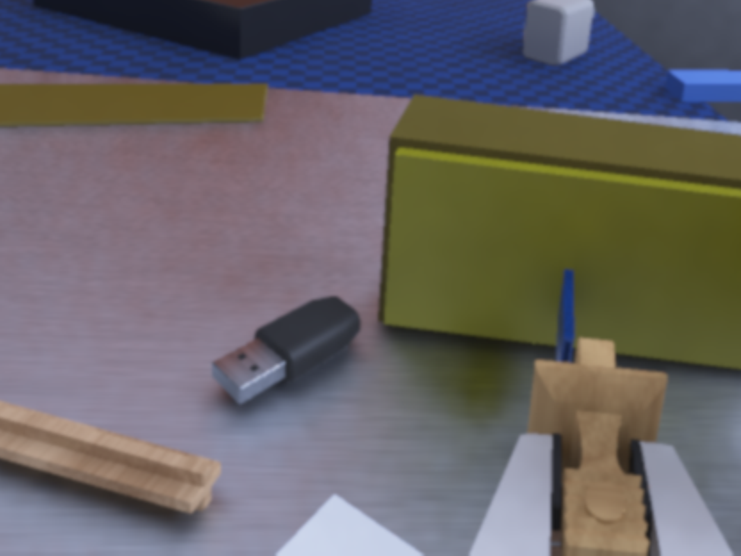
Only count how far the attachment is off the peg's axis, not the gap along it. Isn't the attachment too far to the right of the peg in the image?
Yes

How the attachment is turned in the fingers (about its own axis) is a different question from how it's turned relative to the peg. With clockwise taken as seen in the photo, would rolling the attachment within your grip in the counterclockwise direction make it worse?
No
